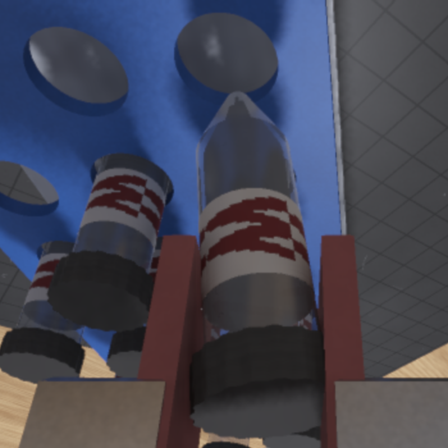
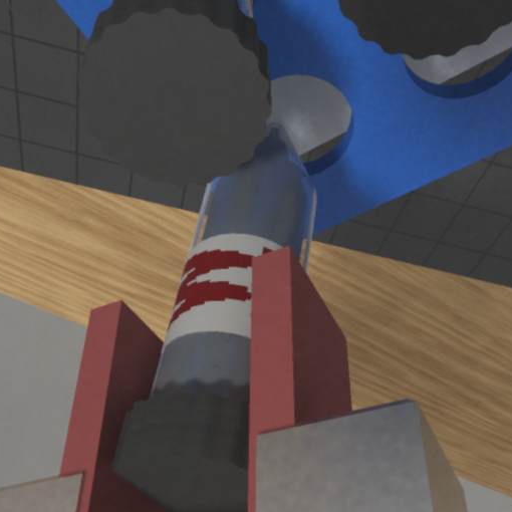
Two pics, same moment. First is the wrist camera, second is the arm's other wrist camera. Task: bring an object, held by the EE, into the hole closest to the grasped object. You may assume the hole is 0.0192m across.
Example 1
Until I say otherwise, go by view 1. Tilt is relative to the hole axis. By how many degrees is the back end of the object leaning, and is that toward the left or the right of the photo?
9°, toward the right.
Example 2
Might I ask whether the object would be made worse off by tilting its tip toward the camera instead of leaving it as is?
No
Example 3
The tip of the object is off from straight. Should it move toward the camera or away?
toward
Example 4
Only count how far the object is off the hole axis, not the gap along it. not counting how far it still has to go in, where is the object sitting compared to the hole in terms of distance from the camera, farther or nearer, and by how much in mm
farther, 3.4 mm
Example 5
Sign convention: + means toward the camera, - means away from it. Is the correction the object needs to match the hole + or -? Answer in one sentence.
The correction is +.
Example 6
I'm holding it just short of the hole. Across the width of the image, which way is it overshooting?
To the right.
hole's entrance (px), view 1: [226, 63]
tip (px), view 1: [237, 100]
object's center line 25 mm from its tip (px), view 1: [248, 201]
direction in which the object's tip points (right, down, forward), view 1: [-0.12, -0.84, 0.52]
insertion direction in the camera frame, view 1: [0.04, -0.85, 0.52]
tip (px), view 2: [274, 133]
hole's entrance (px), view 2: [295, 130]
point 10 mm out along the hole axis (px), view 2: [298, 167]
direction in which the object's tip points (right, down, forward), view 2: [0.14, -0.82, 0.55]
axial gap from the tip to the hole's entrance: 5.1 mm
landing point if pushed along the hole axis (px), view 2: [273, 115]
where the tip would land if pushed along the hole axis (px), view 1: [240, 83]
